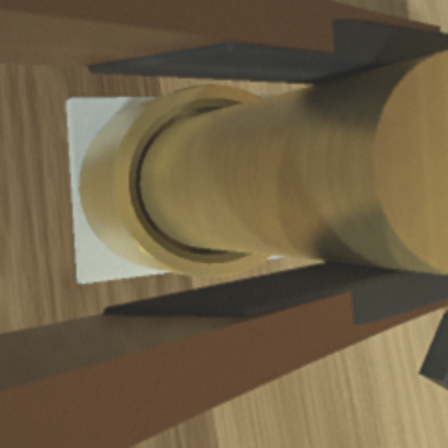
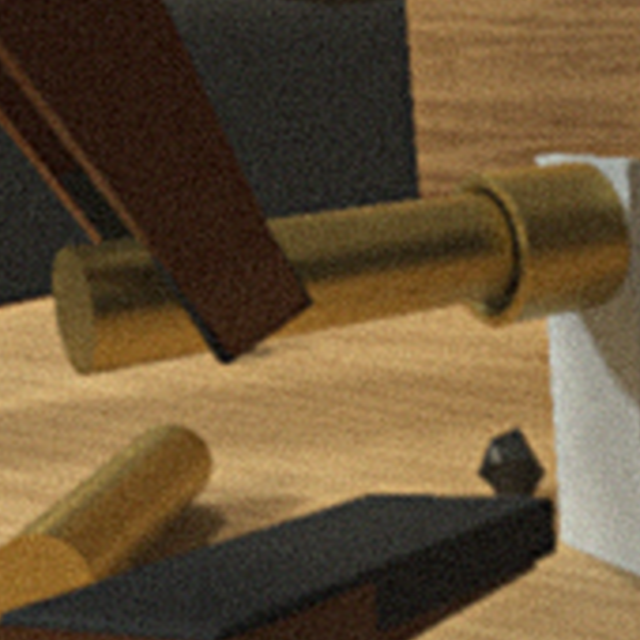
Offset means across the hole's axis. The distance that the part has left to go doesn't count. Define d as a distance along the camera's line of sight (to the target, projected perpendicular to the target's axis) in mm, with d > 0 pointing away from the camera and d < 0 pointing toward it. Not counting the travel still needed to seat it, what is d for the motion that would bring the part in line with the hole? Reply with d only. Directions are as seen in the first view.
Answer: 1.1
